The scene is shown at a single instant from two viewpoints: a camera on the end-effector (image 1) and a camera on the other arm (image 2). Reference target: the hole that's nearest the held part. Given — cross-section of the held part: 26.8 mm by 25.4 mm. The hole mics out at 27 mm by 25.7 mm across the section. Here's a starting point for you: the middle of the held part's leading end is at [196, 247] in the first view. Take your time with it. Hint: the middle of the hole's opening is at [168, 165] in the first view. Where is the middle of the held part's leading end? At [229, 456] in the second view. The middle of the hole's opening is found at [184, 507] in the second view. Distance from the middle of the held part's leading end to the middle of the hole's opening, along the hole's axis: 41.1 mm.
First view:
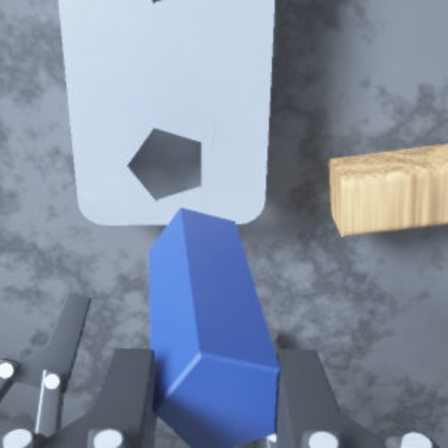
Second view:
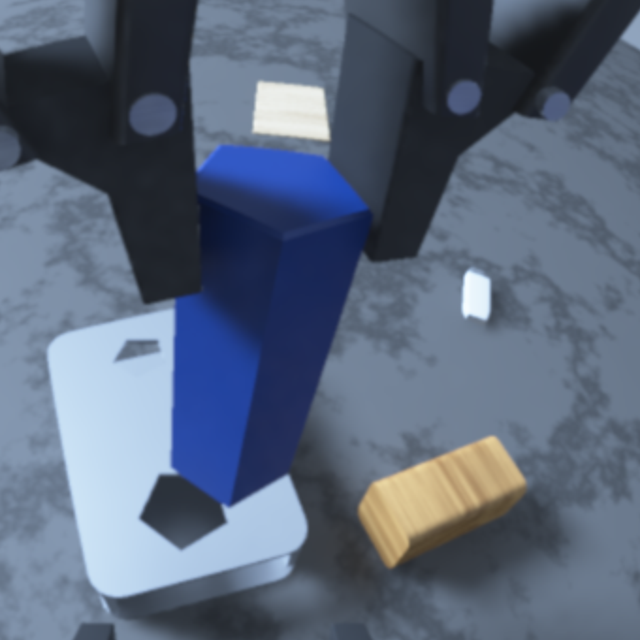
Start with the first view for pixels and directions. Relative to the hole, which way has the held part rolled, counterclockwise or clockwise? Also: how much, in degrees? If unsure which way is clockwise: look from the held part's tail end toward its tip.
counterclockwise, 1 deg

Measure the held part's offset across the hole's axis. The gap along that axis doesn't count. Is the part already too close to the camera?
No

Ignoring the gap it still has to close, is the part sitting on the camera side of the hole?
No

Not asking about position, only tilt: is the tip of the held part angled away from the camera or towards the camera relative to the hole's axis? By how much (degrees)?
away, 1 deg

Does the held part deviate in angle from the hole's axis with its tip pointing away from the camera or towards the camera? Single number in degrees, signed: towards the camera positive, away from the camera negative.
-1

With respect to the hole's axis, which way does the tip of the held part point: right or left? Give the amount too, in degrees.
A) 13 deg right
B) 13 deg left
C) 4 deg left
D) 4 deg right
C

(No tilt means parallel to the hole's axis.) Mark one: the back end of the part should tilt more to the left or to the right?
left
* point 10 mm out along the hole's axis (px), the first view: [167, 176]
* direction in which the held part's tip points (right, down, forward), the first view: [-0.07, -0.45, 0.89]
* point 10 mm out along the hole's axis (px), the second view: [182, 491]
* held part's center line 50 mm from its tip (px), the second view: [258, 291]
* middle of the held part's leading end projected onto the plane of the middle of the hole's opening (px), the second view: [223, 529]
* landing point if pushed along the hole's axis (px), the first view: [195, 193]

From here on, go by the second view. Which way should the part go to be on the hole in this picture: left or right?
left

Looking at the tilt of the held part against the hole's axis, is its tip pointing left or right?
left

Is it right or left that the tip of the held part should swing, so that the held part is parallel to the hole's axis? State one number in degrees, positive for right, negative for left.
+3
